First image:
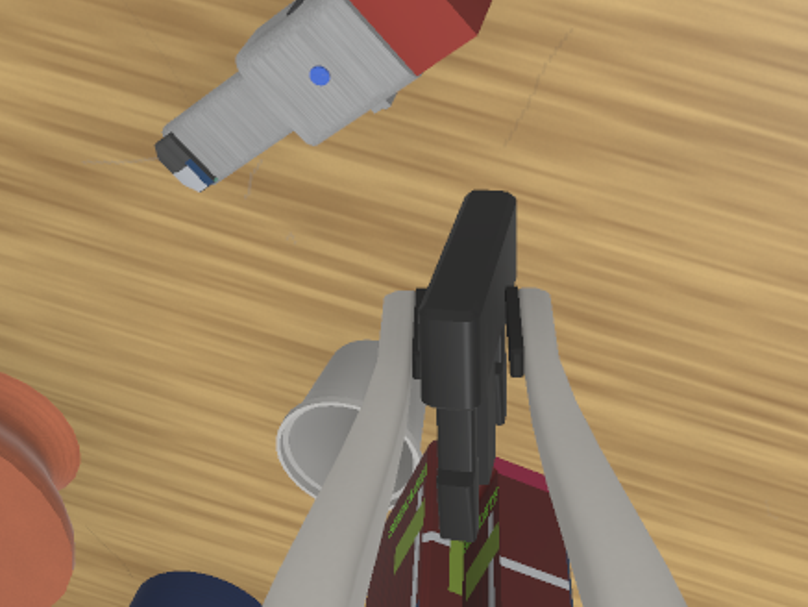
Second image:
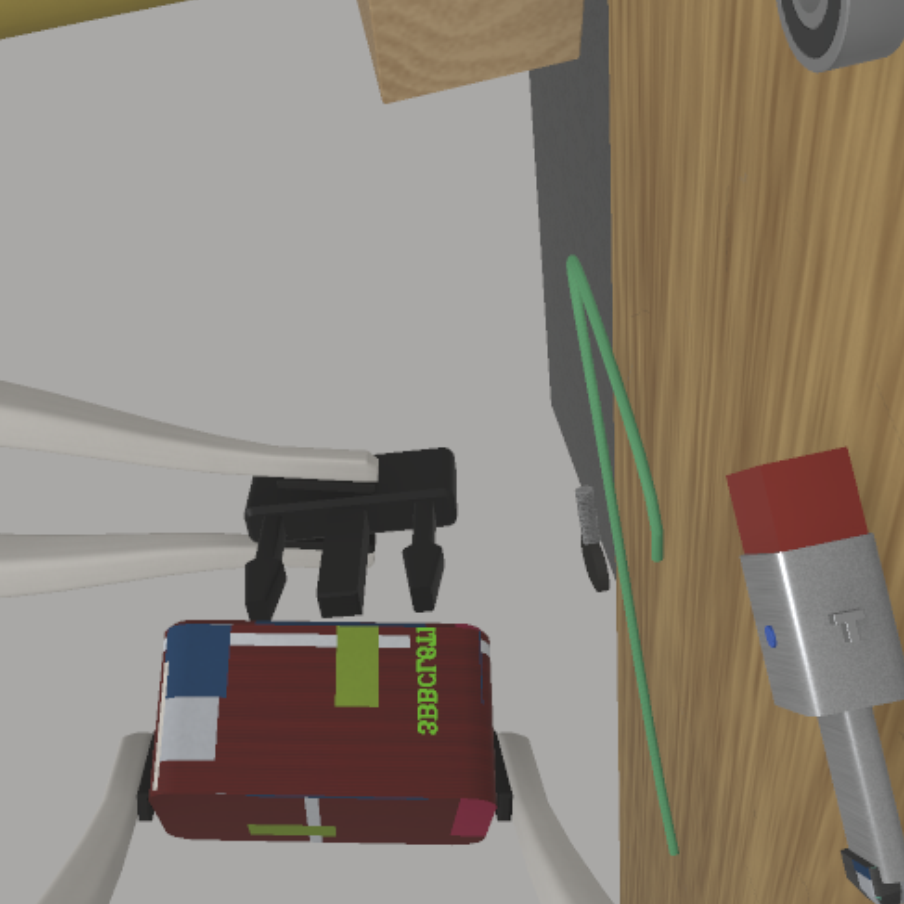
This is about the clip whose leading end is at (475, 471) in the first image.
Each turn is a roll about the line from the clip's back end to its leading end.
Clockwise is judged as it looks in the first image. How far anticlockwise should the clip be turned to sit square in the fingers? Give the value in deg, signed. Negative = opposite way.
10.7
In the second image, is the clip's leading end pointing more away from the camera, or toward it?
Toward
